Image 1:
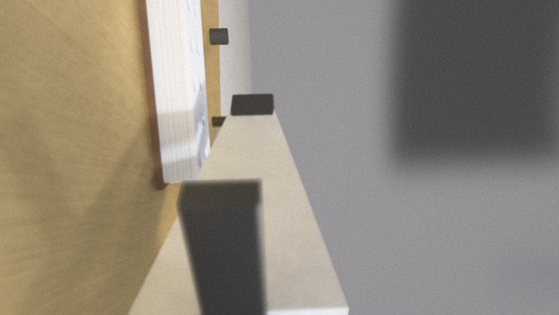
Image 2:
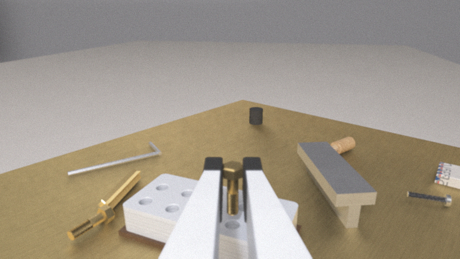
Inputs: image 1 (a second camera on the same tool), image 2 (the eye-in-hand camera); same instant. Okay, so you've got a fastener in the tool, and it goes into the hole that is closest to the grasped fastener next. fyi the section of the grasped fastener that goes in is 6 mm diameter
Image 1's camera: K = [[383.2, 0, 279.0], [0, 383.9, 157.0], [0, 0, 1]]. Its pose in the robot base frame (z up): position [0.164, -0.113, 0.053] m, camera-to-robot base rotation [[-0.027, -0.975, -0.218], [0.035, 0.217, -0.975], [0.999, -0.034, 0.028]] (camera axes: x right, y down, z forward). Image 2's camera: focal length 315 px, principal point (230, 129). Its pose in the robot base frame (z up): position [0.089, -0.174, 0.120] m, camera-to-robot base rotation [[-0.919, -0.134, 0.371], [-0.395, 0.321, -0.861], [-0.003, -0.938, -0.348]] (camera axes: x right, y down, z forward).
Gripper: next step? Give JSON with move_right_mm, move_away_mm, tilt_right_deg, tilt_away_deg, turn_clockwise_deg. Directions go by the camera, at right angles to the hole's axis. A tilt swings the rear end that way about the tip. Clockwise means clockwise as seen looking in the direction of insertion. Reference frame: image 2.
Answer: {"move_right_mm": 0.0, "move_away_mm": -0.4, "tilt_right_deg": 0, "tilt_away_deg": 0, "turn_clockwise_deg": 0}
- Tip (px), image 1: (211, 121)
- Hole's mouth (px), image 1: (197, 122)
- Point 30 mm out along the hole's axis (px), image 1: (260, 120)
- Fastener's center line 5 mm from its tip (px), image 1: (222, 121)
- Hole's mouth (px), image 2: (232, 224)
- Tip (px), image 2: (232, 212)
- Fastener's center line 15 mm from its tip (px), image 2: (232, 186)
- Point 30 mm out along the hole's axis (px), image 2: (232, 171)
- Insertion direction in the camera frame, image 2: [0.00, 0.94, 0.35]
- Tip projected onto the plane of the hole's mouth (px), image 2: (232, 223)
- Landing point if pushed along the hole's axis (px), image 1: (197, 122)
